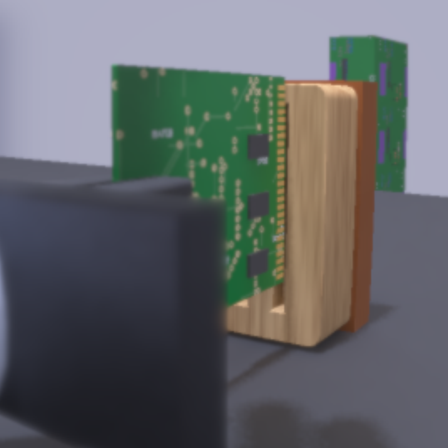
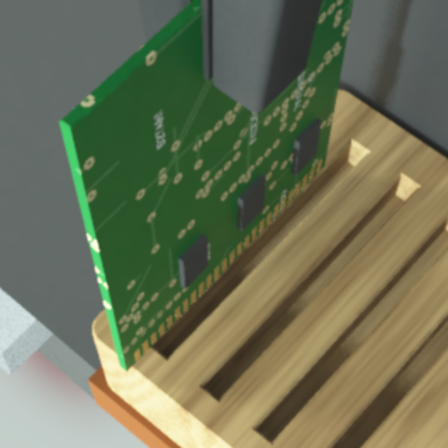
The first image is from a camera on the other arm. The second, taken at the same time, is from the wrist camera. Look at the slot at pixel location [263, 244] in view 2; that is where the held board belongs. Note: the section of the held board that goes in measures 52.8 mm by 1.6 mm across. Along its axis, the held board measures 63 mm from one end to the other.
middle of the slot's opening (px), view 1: (279, 210)
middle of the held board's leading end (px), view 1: (282, 180)
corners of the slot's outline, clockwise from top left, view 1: (275, 104), (287, 104), (283, 311), (271, 309)
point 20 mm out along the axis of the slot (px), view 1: (240, 221)
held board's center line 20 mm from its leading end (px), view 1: (241, 188)
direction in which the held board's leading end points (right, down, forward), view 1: [0.52, -0.08, 0.85]
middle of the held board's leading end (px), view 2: (226, 262)
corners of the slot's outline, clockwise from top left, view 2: (351, 141), (367, 152), (167, 357), (151, 345)
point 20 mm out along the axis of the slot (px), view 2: (268, 176)
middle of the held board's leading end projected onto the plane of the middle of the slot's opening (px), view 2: (226, 269)
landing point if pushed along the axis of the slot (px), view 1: (286, 179)
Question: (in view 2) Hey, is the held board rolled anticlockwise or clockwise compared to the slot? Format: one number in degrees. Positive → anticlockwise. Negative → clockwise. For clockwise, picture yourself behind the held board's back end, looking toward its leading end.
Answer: 1
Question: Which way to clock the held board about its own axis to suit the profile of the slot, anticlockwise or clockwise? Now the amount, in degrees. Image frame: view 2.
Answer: 1° clockwise
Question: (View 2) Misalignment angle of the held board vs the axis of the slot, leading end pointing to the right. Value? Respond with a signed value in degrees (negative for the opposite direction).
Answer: -1
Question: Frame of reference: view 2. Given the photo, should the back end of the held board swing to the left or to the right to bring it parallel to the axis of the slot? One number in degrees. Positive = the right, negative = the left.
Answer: -1
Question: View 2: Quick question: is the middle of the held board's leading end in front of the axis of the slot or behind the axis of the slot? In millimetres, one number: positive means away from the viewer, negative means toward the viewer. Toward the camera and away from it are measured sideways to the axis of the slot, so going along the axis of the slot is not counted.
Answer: -5
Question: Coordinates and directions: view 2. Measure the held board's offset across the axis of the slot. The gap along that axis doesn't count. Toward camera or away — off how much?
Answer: 5 mm toward the camera.
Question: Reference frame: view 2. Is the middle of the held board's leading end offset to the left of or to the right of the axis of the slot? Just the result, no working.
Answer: left
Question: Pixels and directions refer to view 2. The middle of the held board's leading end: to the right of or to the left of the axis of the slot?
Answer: left
